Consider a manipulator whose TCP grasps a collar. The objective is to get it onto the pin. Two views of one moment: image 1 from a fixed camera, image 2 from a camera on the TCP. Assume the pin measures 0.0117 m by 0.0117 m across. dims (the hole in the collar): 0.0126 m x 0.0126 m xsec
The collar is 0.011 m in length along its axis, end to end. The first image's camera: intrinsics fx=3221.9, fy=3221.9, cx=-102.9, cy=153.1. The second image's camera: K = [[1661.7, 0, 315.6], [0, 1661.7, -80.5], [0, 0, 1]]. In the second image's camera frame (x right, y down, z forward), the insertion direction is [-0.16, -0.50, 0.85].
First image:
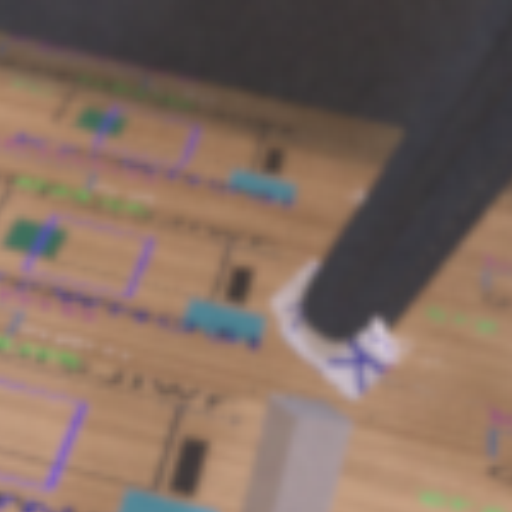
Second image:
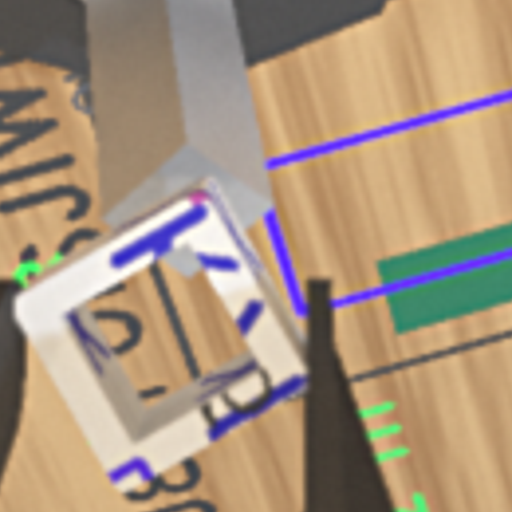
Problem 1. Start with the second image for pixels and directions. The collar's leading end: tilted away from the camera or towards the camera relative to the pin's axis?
away
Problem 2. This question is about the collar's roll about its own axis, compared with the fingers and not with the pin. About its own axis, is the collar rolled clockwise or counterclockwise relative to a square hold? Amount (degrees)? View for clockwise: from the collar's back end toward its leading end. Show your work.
Across its leading end, its midline runs from (120, 223) to (223, 403)
Square in the fingers, that would run from (172, 209) to (171, 416)
So it's rolled about 30° counterclockwise
Answer: 30 deg counterclockwise
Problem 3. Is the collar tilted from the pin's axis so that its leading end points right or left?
right
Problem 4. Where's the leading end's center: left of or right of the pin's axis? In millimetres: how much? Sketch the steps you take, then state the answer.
Leading end at (171, 313), pin at (188, 212)
Gap along the axis ≈ 10.0 mm
Pushed straight on, it lands at (163, 239)
Its miss has a component of 28.4 px left
Scale that way ≈ 10.53 px/mm
Offset = 28.4 / 10.53 = 2.7 mm
Answer: 2.7 mm left
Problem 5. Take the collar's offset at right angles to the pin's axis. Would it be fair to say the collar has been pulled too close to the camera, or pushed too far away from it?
pushed
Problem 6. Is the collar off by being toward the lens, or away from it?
Away from the lens, 2.9 mm.
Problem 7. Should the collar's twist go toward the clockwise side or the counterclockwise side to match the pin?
counterclockwise
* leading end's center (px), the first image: (311, 350)
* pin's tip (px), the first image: (311, 408)
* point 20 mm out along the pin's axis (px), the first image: (336, 307)
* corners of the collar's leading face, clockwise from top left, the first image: (270, 298), (339, 361), (354, 403), (283, 339)
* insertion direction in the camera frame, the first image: [-0.21, 0.95, 0.23]
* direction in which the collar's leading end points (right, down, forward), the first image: [-0.69, 0.68, 0.24]
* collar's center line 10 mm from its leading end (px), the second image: (161, 340)
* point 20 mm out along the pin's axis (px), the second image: (209, 366)
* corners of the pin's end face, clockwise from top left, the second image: (101, 219), (187, 143), (274, 205), (189, 278)
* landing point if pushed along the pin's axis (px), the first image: (299, 400)
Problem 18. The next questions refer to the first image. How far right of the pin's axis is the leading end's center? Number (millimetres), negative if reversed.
-2.5
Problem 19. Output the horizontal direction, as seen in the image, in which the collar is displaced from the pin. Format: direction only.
left
